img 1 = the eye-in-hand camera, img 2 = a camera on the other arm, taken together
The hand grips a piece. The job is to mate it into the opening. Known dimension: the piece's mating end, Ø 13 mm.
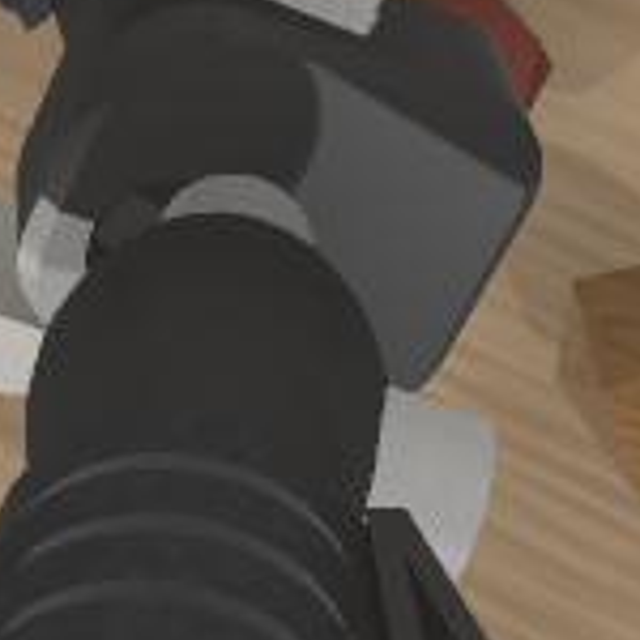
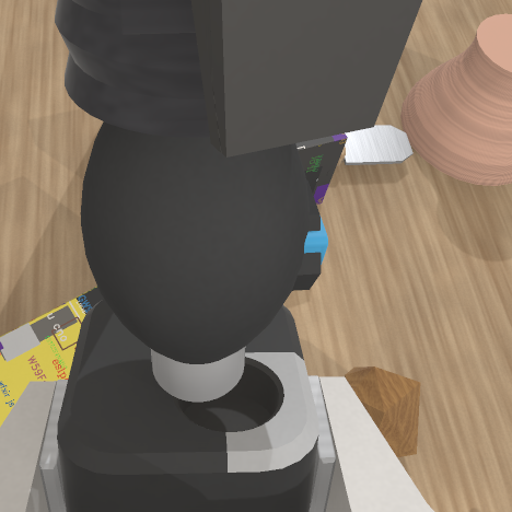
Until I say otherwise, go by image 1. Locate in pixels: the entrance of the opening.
[177, 256]
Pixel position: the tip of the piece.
[235, 240]
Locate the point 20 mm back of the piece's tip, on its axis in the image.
[215, 368]
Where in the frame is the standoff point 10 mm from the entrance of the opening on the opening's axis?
[185, 326]
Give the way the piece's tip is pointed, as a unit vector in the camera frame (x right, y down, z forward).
[0.12, -0.38, 0.92]
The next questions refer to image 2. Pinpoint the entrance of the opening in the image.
[228, 390]
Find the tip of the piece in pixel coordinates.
[198, 365]
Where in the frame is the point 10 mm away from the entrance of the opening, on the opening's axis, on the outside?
[230, 332]
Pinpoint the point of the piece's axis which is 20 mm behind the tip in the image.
[196, 260]
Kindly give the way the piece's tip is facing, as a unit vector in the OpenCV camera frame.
[-0.01, 0.78, 0.63]
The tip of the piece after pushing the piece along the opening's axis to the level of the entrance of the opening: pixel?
[198, 373]
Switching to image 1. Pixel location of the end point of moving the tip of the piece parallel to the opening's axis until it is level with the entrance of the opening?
[234, 230]
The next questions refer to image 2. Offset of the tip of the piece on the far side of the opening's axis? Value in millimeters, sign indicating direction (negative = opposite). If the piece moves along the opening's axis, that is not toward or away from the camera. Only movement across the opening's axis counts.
+3
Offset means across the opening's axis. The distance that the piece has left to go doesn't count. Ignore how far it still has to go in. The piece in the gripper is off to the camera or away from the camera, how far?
Away from the camera, 3 mm.
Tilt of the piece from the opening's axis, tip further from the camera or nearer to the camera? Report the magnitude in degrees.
11° further
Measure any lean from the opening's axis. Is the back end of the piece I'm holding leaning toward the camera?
Yes.
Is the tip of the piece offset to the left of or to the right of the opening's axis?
left
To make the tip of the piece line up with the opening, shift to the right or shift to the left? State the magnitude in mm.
4 mm right
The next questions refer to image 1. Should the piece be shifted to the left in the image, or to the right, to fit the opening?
It should be shifted to the left.
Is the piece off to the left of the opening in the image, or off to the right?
It's off to the right.
